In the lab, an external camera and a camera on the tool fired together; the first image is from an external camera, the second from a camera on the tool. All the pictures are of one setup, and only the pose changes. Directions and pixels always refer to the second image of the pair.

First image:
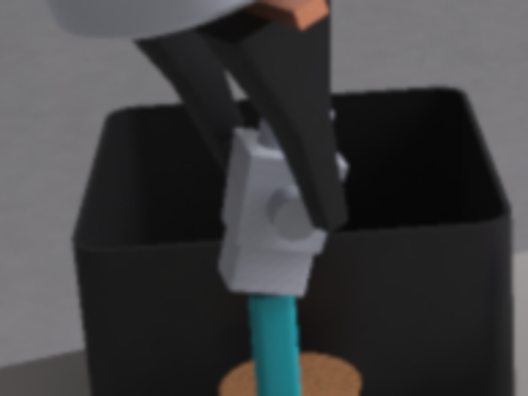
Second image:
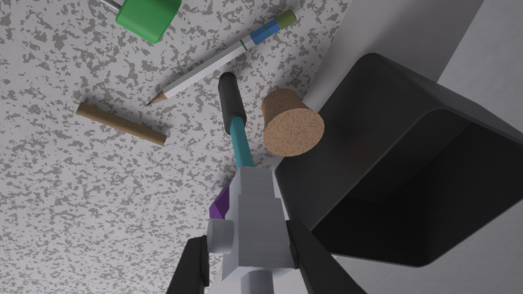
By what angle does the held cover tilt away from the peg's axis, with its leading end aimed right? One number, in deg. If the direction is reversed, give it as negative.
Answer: 8
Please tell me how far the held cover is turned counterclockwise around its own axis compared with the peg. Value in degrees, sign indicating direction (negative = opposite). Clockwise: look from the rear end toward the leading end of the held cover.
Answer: -2
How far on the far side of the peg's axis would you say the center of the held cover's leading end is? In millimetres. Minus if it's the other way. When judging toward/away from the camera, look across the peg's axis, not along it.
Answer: -2.8

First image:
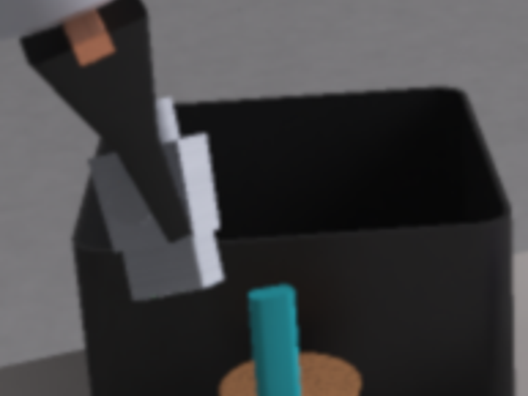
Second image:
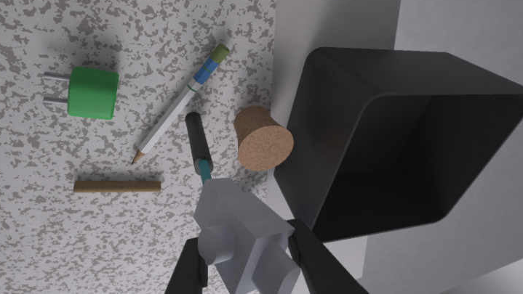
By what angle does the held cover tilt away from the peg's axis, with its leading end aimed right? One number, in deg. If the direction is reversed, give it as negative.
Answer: -20
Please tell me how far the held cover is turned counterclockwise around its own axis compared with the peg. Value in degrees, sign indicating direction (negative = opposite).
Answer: -32
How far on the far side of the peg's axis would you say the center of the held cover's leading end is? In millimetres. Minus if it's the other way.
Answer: -27.3

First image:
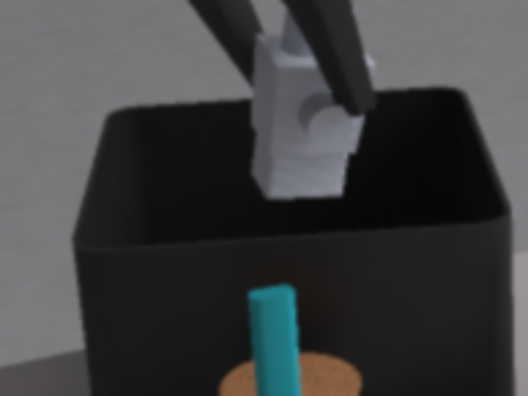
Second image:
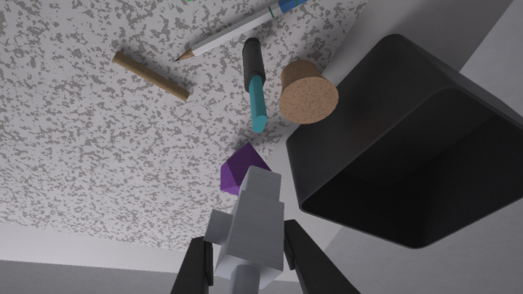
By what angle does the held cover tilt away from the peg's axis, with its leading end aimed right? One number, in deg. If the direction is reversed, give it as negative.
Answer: 12
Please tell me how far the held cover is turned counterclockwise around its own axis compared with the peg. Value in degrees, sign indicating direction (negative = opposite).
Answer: 2
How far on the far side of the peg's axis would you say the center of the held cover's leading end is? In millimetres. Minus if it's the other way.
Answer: 9.7

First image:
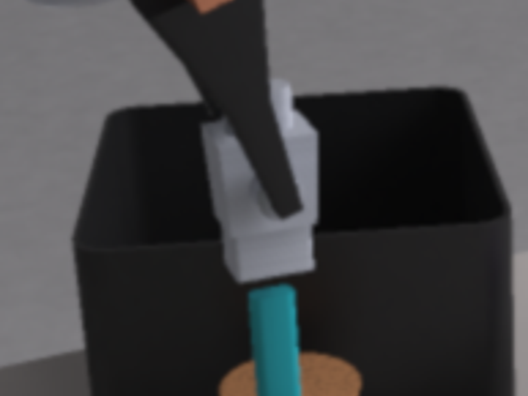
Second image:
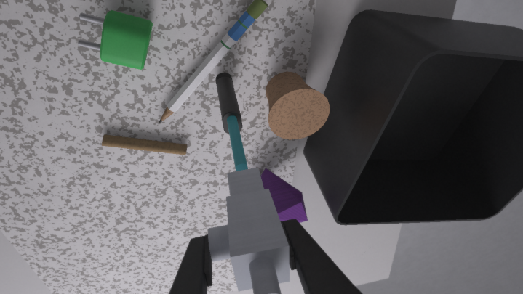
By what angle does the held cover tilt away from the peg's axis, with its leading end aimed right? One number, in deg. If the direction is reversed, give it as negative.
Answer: 0
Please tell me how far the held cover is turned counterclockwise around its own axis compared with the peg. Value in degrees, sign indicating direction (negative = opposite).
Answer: 0
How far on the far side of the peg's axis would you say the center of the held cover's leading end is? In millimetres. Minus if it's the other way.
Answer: 0.0

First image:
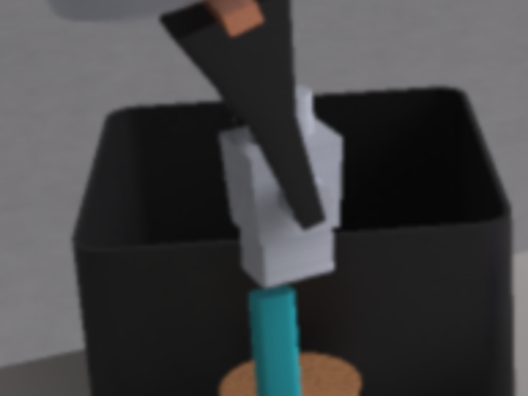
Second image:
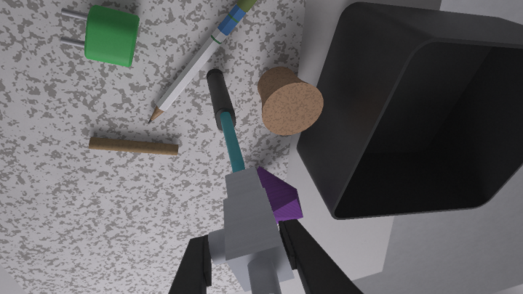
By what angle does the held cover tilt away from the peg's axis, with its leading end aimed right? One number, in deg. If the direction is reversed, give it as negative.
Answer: 3
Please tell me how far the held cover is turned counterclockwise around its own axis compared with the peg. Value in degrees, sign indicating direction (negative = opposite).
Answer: 9
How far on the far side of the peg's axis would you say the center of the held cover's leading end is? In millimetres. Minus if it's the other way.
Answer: 6.3
